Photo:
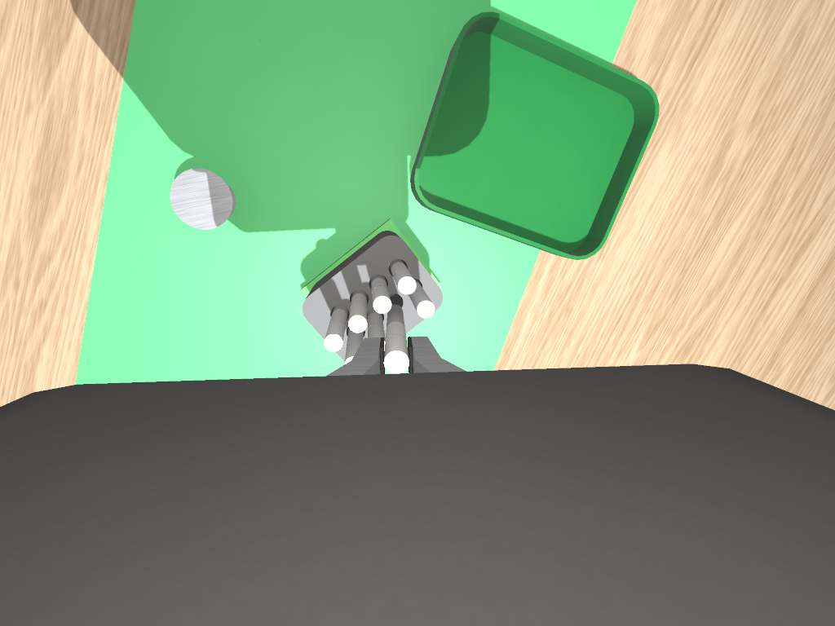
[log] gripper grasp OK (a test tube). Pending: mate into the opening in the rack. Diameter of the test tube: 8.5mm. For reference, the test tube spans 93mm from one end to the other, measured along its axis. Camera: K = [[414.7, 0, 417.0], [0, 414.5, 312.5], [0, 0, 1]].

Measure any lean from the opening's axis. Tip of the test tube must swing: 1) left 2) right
1
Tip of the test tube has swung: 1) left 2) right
2
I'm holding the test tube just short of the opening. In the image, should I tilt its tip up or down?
Up
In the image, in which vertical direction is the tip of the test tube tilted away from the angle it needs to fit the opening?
Down
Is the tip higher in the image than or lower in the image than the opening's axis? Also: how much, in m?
0.0022 m lower
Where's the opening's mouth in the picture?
[394, 302]
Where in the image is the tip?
[395, 311]
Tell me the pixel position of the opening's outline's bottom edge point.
[394, 311]
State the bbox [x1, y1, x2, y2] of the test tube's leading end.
[388, 304, 402, 318]
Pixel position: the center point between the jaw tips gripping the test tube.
[396, 352]
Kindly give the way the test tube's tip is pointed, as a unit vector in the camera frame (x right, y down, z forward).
[-0.06, -0.18, 0.98]
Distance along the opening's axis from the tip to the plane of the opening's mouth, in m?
Unclear when looking along the axis: probably 0.0000 to 0.0240 m. A look from the side would settle it.
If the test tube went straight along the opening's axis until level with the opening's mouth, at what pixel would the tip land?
[393, 306]
